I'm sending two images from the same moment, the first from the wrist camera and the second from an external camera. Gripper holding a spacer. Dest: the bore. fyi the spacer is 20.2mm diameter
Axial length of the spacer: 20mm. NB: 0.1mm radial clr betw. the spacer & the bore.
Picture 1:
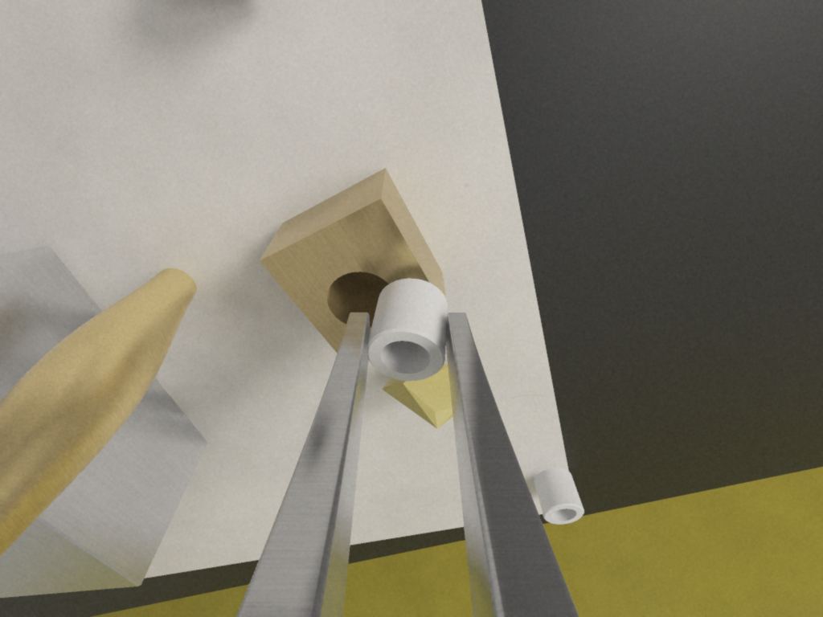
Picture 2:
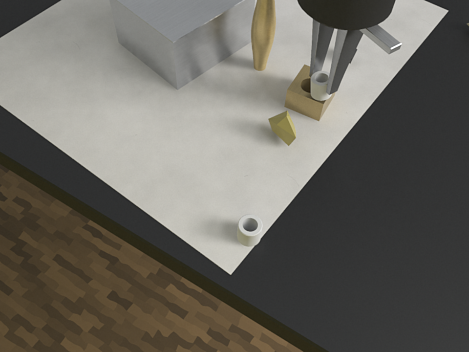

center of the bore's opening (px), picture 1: (361, 301)
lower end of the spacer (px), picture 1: (412, 305)
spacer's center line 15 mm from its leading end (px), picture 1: (407, 344)
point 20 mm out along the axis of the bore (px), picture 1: (354, 346)
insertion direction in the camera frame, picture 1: [0.00, -0.59, 0.81]
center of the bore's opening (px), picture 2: (310, 85)
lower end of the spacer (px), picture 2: (321, 93)
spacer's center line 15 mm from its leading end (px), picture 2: (321, 81)
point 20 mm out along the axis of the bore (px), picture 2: (314, 70)
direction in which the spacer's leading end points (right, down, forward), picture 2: [0.12, 0.58, 0.81]
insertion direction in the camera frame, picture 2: [-0.03, 0.56, 0.83]
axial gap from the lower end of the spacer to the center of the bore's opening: 2.7 mm
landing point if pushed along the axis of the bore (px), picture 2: (320, 95)
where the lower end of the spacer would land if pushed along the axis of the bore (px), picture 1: (412, 300)
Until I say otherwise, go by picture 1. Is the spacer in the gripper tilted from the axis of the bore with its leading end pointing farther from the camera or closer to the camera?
closer
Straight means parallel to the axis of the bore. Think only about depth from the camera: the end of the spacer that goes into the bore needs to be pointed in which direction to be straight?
Away from the camera
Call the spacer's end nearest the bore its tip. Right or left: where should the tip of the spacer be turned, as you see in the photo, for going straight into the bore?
left
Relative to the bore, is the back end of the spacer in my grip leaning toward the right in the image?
No
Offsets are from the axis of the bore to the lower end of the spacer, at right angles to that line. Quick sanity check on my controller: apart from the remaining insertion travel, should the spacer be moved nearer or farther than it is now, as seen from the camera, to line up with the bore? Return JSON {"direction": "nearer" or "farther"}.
{"direction": "farther"}
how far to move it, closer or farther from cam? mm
farther, 1.6 mm
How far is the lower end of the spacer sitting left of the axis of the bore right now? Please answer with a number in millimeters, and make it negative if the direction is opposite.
-15.0
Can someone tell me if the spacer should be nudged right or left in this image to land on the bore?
It should be nudged left.
